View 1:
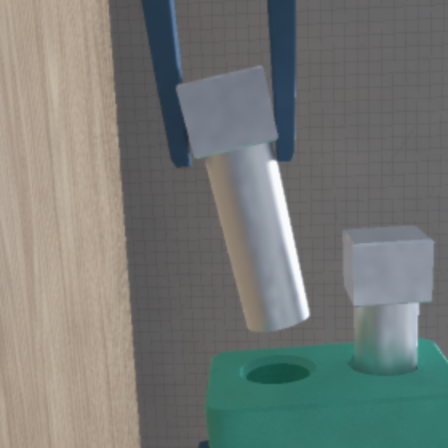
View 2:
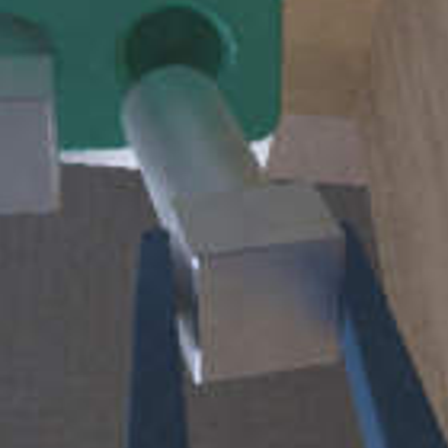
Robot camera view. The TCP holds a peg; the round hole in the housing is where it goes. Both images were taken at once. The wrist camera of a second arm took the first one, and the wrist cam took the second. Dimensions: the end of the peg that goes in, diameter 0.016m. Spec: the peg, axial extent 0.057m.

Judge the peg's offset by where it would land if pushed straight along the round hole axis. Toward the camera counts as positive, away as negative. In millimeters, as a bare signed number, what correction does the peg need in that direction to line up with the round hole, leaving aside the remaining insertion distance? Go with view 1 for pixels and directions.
4
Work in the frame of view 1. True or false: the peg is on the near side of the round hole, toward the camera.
False
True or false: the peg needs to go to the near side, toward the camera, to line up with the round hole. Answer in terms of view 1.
True
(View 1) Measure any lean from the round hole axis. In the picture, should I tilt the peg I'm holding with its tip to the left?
Yes
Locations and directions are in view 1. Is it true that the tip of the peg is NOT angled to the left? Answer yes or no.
yes
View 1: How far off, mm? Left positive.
-1 mm
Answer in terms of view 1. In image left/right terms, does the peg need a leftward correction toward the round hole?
Yes
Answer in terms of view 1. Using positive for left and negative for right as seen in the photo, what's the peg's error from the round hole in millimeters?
-1 mm
